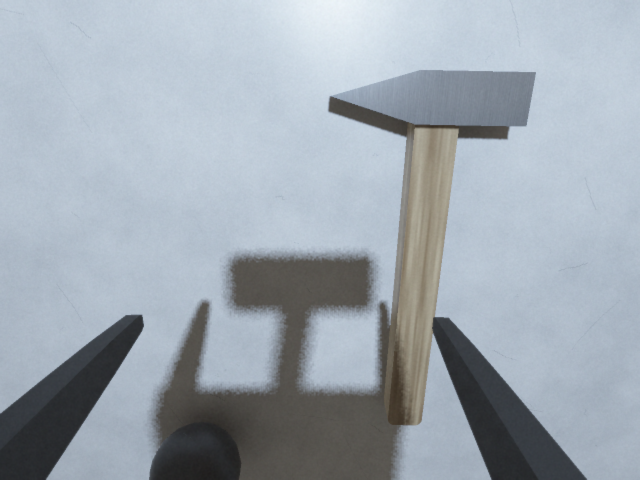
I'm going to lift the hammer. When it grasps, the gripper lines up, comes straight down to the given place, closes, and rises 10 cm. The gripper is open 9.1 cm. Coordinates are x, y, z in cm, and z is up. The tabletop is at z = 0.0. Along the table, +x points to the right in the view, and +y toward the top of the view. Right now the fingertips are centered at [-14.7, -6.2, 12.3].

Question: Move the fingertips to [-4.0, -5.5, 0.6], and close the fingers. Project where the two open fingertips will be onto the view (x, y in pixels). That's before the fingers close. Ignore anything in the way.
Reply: [408, 205] and [565, 206]

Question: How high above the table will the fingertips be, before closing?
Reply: 0.6 cm

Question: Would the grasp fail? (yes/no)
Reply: yes

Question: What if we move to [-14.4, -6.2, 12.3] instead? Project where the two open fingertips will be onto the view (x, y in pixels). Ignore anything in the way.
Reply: [153, 319] and [442, 322]

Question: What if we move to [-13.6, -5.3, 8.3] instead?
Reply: [209, 249] and [436, 251]
